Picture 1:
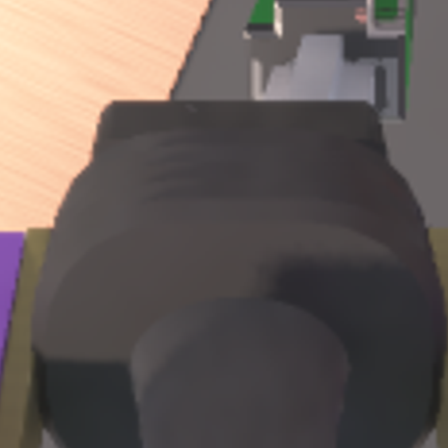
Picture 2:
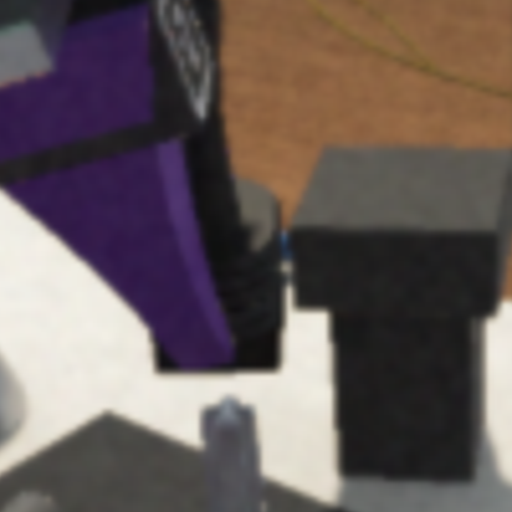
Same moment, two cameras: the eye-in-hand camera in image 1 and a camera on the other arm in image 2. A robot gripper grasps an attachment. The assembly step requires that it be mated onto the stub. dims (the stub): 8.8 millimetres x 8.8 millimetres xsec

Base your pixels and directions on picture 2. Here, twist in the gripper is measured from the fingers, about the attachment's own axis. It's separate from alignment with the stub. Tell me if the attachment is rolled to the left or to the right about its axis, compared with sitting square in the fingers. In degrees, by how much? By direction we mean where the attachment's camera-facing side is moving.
0°
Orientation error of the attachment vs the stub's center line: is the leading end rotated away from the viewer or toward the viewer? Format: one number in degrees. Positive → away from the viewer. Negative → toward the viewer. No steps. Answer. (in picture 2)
+7
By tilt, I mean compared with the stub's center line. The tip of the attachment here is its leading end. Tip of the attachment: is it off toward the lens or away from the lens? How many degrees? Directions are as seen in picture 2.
Away from the lens, 7°
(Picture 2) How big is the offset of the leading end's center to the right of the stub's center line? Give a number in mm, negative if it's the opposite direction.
+0.2
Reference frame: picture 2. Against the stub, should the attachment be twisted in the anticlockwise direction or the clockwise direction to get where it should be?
anticlockwise
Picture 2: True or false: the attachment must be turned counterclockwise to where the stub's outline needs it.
True
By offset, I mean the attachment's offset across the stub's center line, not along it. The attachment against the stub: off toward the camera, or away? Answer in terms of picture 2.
away
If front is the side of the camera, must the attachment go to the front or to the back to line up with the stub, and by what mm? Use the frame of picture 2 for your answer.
To the front, 3.6 mm.
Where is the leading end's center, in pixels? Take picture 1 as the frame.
[239, 227]
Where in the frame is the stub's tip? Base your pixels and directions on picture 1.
[302, 176]
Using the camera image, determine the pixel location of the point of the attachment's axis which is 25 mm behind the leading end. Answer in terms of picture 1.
[239, 400]
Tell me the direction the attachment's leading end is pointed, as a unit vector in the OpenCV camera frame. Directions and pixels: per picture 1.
[0.00, -0.40, 0.92]
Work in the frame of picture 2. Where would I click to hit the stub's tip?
[227, 405]
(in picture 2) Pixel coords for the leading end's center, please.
[222, 338]
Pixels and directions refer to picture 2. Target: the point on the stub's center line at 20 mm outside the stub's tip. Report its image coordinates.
[216, 288]
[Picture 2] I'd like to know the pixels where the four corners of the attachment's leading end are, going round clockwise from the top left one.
[165, 304], [287, 300], [282, 375], [153, 378]
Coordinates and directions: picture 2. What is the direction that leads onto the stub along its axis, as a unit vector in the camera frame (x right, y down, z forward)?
[0.06, 0.84, 0.54]
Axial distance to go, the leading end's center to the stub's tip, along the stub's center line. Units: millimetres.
9.7 mm
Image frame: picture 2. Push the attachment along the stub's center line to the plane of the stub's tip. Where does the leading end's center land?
[227, 393]
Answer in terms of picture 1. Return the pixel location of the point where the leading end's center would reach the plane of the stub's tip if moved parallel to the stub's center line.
[254, 177]
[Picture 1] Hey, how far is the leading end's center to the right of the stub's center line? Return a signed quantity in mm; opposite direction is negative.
-3.5
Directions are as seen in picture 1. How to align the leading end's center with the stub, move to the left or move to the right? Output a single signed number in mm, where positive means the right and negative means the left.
+3.5
